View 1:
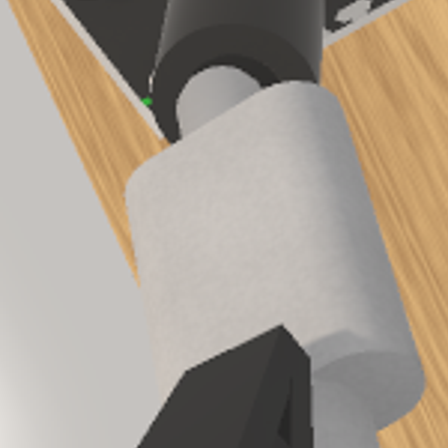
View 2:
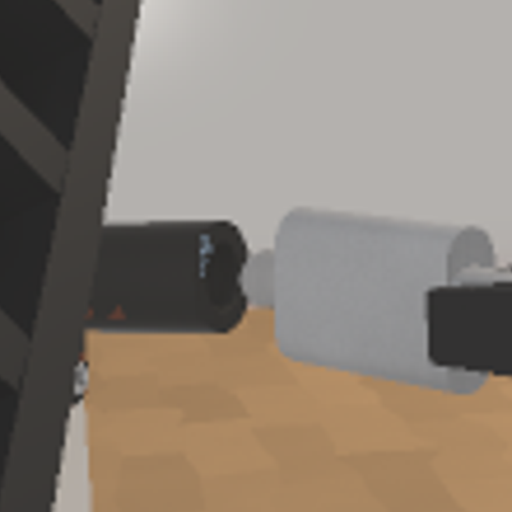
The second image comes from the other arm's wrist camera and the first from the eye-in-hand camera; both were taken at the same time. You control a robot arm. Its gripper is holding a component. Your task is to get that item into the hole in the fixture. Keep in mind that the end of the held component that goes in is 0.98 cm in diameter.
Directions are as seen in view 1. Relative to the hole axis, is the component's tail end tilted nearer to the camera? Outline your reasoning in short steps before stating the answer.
Tip at (218, 94)
30 mm back along its center line: (265, 293)
If it were straight, that would be at (196, 249)
The difference has a component of 41.8 px further from the camera
At about 8.36 px/mm, that's 41.8 / 8.36 = 5.0 mm
Its tail end leans asin(5.0 / 30) = 10° that way, so its tip points nearer to the camera
Final answer: No

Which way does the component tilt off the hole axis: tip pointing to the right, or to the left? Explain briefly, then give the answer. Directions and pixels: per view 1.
Tip at (218, 94)
30 mm back along its center line: (265, 293)
If it were straight, that would be at (196, 249)
The difference has a component of 75.2 px to the right
At about 10.25 px/mm, that's 75.2 / 10.25 = 7.3 mm
Its tail end leans asin(7.3 / 30) = 14° that way, so its tip points to the left
Final answer: Left

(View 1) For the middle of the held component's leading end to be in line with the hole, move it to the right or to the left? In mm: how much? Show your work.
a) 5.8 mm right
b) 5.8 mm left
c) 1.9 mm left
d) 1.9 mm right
Tip at (218, 94), hole at (235, 100)
Gap along the axis ≈ 4.6 mm
Pushed straight in, it lands at (221, 74)
Its miss has a component of 17.3 px to the left
Scale that way ≈ 8.88 px/mm
Offset = 17.3 / 8.88 = 1.9 mm
Final answer: d

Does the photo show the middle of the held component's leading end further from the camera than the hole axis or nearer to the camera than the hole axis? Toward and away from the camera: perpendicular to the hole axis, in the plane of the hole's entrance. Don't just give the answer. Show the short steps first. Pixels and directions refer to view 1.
View 1: tip at (218, 94), hole at (235, 100)
View 2: tip at (257, 276), hole at (223, 276)
Let g be the gap along the axis, d the offset away from view 1's camera, and s the offset to the right in view 1
s ≈ -1.9 mm
In view 1 it looks -0.4 mm out along the axis: 0.5 g + 0.87 d + 0.01 s = -0.4
In view 2 it looks 5.8 mm out along the axis: 0.86 g - 0.43 d - 0.28 s = 5.8
Solving: g = 4.6 mm, d = -3.1 mm
Final answer: Nearer

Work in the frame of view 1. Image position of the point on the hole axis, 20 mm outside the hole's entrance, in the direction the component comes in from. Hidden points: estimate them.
(222, 196)

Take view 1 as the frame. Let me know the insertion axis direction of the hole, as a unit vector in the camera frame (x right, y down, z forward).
[0.05, -0.63, 0.78]

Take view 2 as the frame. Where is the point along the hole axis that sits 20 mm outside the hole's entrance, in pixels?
(327, 276)

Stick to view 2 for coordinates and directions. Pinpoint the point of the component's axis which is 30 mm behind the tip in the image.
(387, 297)

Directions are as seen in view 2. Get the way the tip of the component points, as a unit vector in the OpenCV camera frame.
[-0.73, -0.04, 0.68]

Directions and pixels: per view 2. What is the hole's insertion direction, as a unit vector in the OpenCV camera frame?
[-0.89, 0.05, 0.45]

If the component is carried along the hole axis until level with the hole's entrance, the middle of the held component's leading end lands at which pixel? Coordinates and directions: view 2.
(234, 277)
